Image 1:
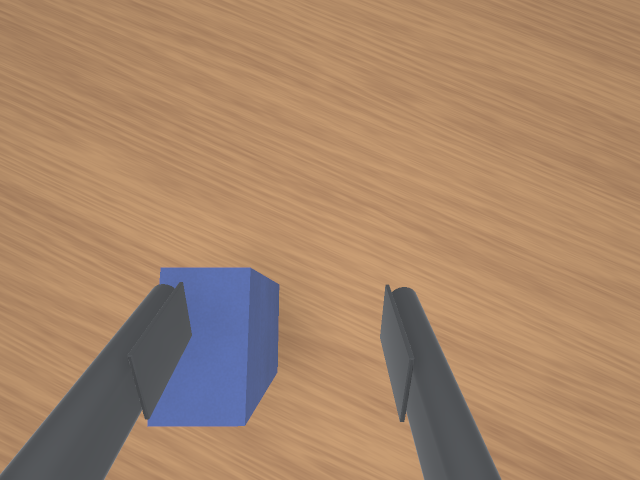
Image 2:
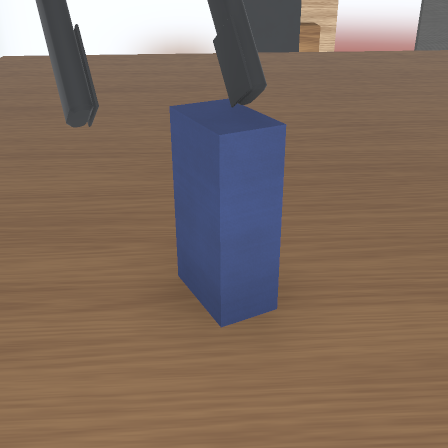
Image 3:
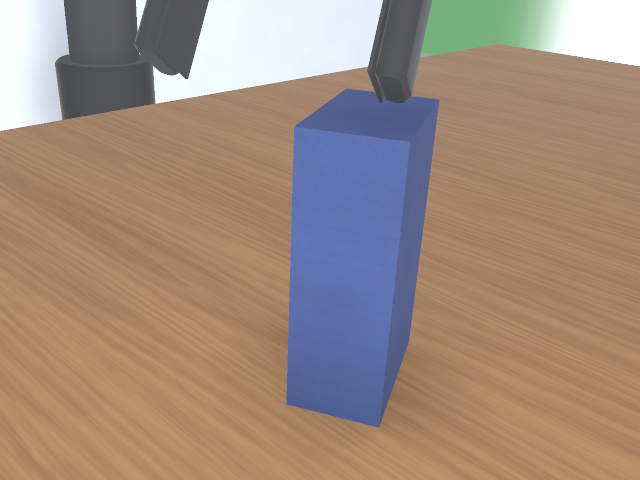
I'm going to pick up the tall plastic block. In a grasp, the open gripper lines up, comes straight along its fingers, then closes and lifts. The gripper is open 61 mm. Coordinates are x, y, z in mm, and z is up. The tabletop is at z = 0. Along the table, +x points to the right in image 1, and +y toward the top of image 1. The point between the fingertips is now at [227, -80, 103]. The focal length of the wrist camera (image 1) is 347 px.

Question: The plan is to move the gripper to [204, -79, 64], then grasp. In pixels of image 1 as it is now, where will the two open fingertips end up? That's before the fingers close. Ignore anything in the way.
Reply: [167, 305] and [311, 307]

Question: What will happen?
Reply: It's held firmly, and lifts cleanly.
